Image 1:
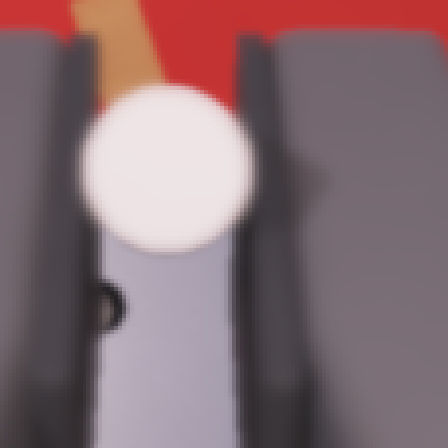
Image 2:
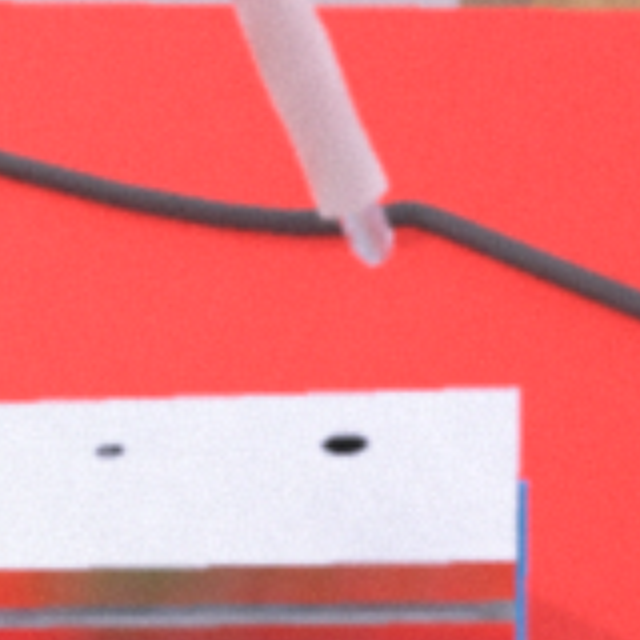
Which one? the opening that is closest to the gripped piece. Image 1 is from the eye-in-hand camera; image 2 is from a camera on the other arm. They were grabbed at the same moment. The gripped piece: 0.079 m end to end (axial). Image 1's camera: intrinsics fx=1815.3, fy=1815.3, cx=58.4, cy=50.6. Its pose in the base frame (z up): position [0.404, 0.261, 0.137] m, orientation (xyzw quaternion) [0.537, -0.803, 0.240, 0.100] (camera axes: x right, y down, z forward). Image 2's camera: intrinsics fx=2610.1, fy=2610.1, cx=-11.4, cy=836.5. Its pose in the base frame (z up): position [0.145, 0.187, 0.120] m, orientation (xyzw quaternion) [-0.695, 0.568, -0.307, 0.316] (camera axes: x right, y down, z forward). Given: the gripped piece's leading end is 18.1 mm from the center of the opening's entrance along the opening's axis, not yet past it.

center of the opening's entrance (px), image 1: [100, 306]
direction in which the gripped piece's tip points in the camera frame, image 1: [0.06, 0.10, 0.99]
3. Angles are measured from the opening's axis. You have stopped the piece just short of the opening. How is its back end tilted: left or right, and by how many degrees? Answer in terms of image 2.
Left, 19°
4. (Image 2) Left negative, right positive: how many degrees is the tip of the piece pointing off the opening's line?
19°
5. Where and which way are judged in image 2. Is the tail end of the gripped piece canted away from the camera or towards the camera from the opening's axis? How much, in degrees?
away, 2 degrees
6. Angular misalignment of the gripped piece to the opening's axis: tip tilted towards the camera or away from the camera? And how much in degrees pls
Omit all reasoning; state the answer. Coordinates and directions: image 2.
towards, 2 degrees
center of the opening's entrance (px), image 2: [345, 444]
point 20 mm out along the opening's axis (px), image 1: [167, 287]
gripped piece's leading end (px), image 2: [379, 259]
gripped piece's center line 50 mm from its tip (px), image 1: [166, 185]
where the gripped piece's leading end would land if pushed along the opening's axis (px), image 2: [384, 414]
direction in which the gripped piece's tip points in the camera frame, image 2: [0.44, 0.77, 0.47]
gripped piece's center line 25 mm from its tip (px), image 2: [288, 42]
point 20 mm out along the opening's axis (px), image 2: [337, 271]
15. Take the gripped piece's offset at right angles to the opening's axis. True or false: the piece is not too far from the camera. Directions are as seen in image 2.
False
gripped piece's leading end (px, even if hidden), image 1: [166, 199]
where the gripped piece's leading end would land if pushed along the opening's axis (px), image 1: [106, 225]
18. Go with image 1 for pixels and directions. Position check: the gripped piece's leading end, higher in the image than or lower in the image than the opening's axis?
higher
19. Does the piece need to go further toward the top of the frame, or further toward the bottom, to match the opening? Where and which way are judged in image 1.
Further toward the bottom
